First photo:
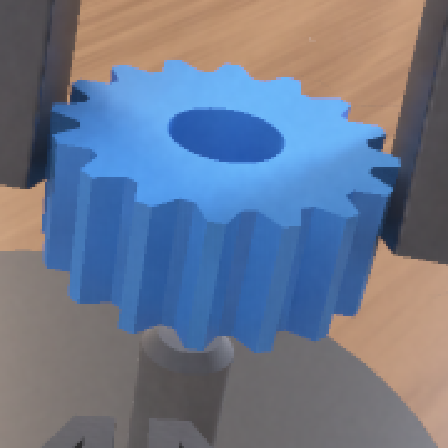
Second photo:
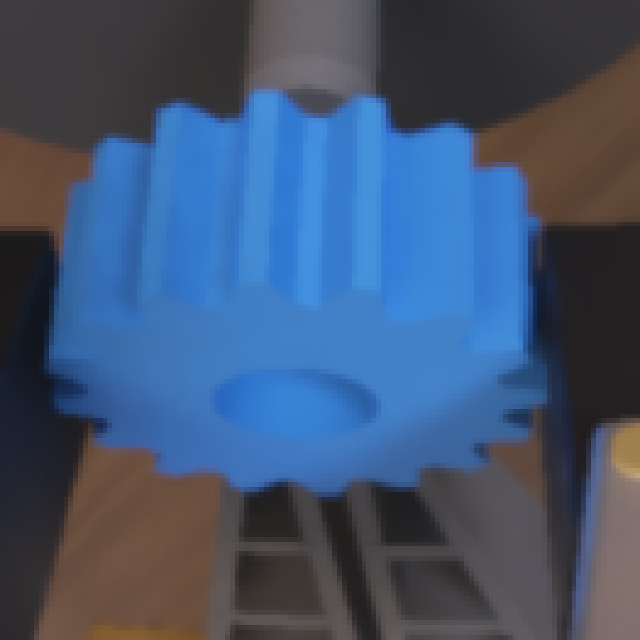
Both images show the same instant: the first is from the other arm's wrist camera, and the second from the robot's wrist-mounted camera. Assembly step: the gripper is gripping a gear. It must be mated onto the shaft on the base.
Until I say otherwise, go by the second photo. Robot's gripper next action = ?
It's lined up and straight, so guide it straight on.
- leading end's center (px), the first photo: (204, 254)
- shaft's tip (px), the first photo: (189, 334)
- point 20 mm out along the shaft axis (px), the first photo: (213, 203)
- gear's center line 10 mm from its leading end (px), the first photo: (217, 184)
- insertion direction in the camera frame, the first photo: [-0.12, 0.77, 0.62]
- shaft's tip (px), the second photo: (309, 114)
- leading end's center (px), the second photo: (303, 231)
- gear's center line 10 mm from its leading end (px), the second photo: (298, 332)
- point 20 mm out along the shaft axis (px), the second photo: (299, 304)
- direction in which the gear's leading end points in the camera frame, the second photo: [-0.03, -0.81, 0.59]
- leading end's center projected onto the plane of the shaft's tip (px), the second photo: (310, 115)
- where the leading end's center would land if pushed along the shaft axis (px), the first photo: (190, 334)

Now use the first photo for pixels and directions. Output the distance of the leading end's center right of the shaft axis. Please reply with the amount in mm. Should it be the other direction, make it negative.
+0.1
